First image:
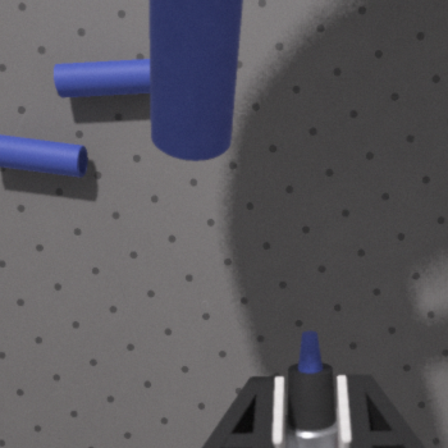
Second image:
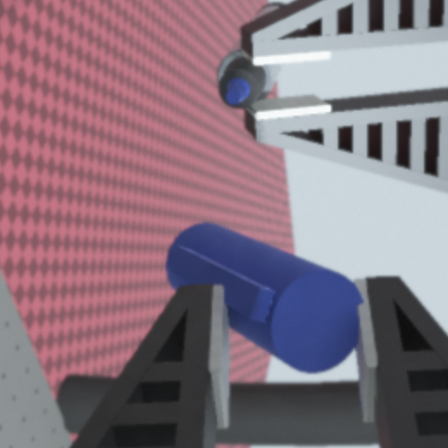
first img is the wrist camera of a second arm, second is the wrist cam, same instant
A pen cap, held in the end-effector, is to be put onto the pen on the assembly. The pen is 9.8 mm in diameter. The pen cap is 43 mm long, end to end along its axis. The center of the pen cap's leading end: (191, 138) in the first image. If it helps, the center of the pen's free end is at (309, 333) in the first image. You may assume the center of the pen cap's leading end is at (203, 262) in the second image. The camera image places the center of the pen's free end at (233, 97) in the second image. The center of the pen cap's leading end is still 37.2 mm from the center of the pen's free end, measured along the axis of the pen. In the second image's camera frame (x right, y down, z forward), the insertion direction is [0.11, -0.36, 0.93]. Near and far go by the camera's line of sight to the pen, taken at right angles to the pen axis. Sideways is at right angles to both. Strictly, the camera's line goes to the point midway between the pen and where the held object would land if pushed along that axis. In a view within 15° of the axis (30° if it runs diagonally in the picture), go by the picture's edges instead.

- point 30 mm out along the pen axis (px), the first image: (306, 176)
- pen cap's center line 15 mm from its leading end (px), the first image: (194, 61)

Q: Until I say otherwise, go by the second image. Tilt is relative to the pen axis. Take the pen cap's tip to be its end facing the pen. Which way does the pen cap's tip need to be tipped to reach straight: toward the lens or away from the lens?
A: Toward the lens, by 25°.

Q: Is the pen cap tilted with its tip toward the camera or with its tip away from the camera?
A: It's tilted 25° with its tip away from the camera.
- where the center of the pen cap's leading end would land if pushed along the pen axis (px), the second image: (233, 192)

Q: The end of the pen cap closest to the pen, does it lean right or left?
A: It leans left.
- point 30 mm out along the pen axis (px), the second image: (209, 137)
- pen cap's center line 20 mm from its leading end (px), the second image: (249, 286)

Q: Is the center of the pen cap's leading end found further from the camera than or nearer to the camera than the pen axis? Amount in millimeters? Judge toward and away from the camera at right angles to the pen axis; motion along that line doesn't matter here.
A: 19.0 mm further

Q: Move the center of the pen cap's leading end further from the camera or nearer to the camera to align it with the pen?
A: nearer
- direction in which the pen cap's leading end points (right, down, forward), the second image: [-0.43, -0.15, 0.89]
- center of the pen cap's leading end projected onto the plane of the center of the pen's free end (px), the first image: (203, 333)
